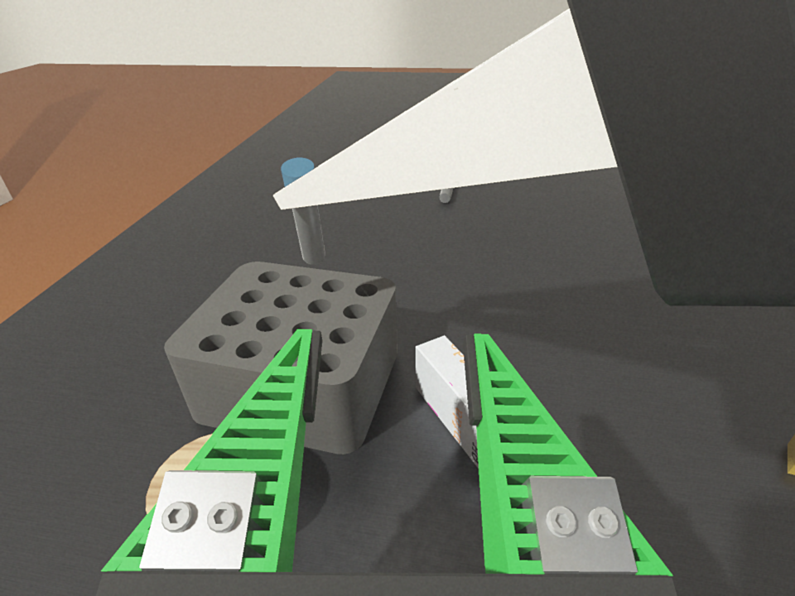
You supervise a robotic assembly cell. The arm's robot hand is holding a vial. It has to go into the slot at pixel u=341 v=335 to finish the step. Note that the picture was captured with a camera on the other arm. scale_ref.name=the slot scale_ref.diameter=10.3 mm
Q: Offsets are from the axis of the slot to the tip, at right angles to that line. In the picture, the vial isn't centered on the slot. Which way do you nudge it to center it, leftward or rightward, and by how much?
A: Rightward, 6.8 mm
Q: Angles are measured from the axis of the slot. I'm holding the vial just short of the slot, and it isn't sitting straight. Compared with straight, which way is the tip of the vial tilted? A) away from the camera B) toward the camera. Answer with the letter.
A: A
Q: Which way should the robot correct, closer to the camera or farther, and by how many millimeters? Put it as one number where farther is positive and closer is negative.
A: -19.1 mm
